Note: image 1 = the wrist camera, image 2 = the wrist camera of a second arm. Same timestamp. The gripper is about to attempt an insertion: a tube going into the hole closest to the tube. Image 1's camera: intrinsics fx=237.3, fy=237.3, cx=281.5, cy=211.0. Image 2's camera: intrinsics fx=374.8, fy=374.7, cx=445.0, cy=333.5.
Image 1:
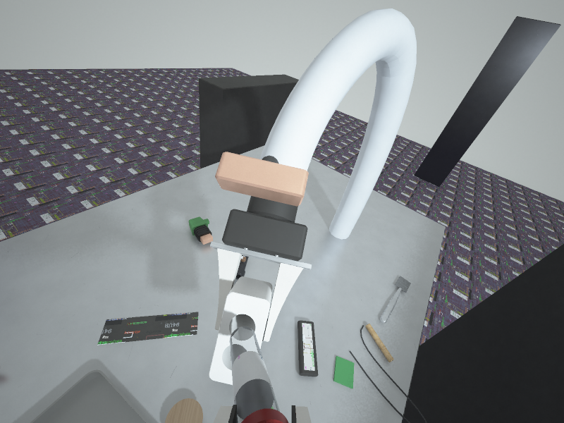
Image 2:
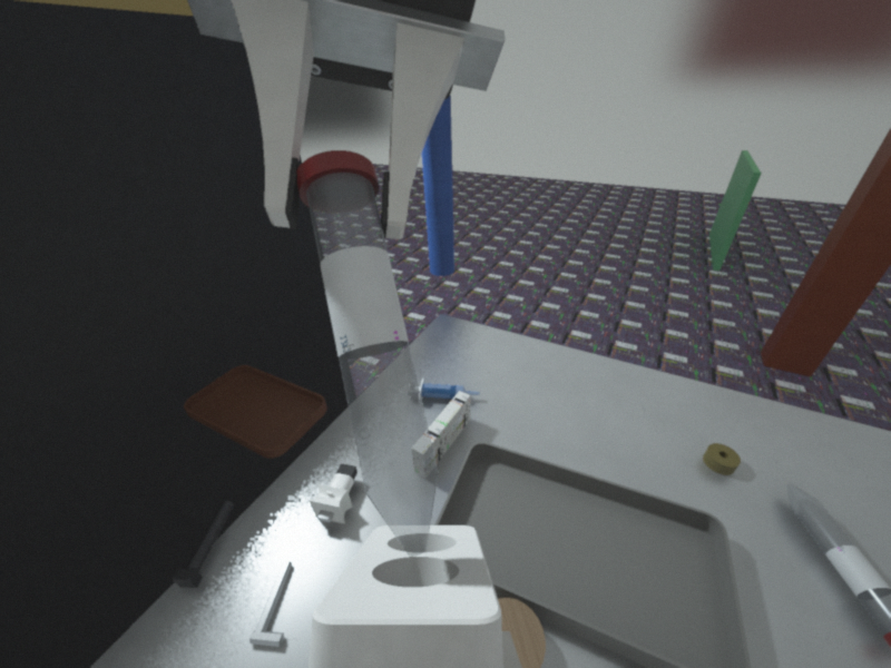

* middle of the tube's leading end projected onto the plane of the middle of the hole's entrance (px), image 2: [417, 570]
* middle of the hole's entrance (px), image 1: [242, 327]
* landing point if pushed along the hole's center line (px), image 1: [241, 327]
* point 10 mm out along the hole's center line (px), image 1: [240, 332]
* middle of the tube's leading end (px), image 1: [241, 329]
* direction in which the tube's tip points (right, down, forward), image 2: [0.24, 0.96, -0.16]
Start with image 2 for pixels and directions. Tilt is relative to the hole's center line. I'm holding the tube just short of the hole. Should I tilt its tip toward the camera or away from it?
Toward the camera.
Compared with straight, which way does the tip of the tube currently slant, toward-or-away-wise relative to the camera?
Away from the camera
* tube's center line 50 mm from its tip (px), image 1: [246, 359]
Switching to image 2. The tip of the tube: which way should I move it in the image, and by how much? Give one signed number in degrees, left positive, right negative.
14°
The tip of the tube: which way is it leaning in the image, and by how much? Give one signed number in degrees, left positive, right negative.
-14°
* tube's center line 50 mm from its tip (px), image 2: [381, 384]
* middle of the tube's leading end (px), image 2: [417, 551]
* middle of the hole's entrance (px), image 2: [415, 570]
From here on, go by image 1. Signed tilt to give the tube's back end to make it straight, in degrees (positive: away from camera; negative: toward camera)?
+7°
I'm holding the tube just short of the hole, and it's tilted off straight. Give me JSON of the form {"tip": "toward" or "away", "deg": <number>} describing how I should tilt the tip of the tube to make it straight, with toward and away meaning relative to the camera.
{"tip": "toward", "deg": 7}
